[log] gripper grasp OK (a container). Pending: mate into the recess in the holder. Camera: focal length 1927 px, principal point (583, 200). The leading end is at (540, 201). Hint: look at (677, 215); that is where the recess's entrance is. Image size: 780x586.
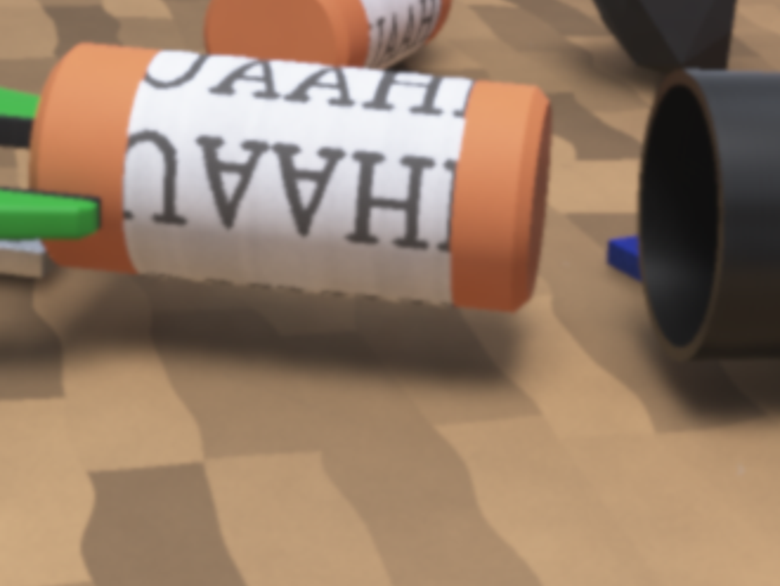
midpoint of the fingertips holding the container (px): (137, 179)
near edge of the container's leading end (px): (532, 197)
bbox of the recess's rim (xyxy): [640, 84, 719, 347]
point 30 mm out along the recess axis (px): (470, 215)

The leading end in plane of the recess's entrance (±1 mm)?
no
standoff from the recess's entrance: 18.5 mm
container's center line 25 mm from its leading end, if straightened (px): (366, 200)
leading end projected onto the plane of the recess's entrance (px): (663, 201)

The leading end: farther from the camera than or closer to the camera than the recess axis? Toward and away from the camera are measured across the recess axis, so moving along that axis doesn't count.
farther

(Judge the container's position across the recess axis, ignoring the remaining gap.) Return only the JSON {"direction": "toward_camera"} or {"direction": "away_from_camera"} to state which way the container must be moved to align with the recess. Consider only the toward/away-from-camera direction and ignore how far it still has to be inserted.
{"direction": "toward_camera"}

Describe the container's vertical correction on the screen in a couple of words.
Move it down

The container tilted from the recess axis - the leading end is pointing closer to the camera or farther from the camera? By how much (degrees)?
18° closer

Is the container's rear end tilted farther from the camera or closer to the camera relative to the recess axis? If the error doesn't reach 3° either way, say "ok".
farther
